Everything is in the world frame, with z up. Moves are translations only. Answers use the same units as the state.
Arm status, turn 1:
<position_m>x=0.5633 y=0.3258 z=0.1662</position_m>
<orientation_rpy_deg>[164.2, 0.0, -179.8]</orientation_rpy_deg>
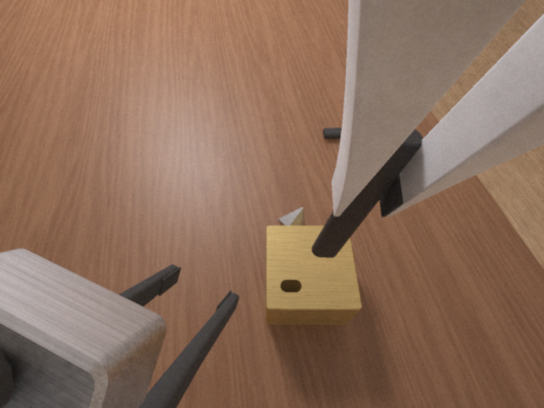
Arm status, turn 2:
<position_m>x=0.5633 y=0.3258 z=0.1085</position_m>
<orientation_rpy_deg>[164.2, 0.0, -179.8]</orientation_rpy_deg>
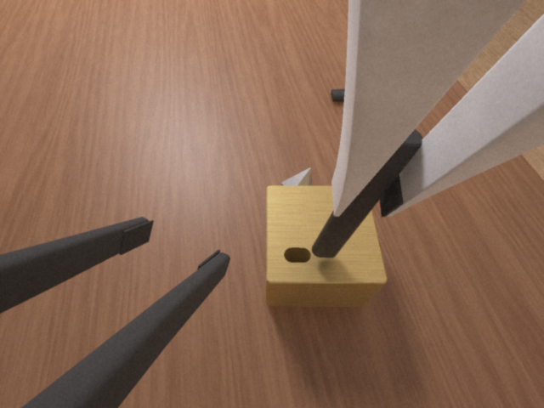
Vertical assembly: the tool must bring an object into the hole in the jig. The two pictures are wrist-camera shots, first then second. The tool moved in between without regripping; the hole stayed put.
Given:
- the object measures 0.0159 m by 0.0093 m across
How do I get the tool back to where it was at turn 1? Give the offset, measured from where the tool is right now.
x=0.0000 y=0.0000 z=0.0577
